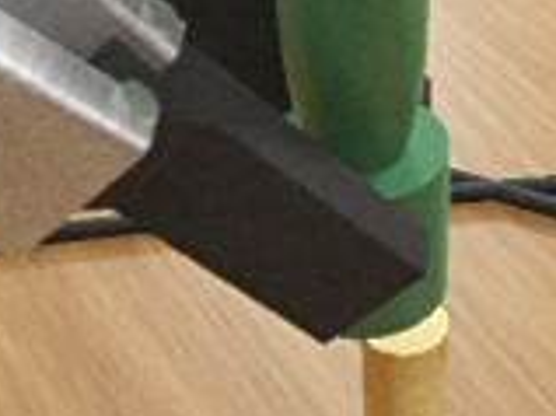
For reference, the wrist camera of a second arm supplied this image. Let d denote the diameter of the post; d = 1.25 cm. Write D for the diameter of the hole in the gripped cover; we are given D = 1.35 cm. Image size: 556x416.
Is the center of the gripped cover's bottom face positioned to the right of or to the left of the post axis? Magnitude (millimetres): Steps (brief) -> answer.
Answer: Bottom at [364, 281], post at [404, 324]
Gap along the axis ≈ 9.0 mm
Pushed straight on, it lands at [366, 330]
Its miss has a component of 38.3 px left
Scale that way ≈ 7.1 px/mm
Offset = 38.3 / 7.1 = 5.4 mm
So: left, 5.4 mm

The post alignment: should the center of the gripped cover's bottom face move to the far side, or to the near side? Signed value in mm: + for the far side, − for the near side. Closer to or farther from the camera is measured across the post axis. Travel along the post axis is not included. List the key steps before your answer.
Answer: Bottom at [364, 281], post at [404, 324]
Gap along the axis ≈ 9.0 mm
Pushed straight on, it lands at [366, 330]
Its miss has a component of 5.2 px to the near side
Scale that way ≈ 4.77 px/mm
Offset = 5.2 / 4.77 = 1.1 mm
So: +1.1

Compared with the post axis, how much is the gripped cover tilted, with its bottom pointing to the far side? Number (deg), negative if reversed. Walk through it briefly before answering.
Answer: If it were straight, the gripped cover would be seen about 50° from end-on
It's seen about 47° from end-on
Its back end leans 50 - 47 = 3° to the near side, so its bottom points to the far side
So: +3

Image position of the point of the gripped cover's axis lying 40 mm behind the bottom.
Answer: [354, 38]

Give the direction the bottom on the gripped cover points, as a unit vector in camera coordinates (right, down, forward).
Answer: [-0.01, 0.76, 0.65]
